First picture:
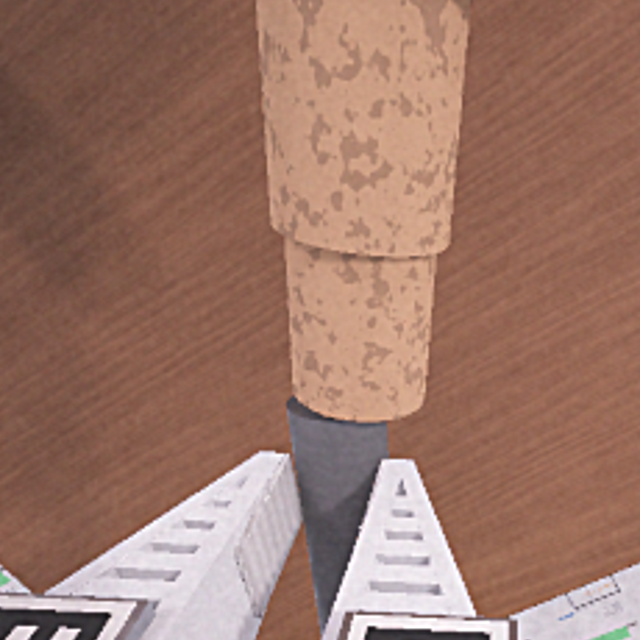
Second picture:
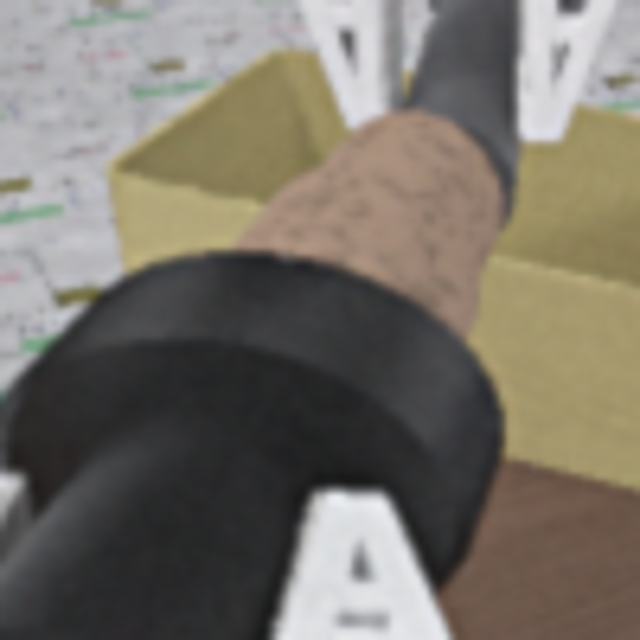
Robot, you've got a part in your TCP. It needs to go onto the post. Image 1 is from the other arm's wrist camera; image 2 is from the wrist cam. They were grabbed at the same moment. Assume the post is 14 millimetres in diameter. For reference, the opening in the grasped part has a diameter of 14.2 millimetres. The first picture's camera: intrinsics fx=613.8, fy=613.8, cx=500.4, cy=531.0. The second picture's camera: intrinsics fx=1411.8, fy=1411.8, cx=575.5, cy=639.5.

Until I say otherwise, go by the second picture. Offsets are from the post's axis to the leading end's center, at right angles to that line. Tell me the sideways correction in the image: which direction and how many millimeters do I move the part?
Right, 3.0 mm

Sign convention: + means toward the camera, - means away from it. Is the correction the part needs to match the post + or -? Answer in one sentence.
The correction is +.

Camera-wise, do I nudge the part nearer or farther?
nearer

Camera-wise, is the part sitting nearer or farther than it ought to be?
farther

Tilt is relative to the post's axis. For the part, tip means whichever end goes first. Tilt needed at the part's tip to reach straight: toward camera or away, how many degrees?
Toward, 2°

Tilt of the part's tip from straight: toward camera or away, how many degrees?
Away, 2°

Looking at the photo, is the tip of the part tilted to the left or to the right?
To the right.
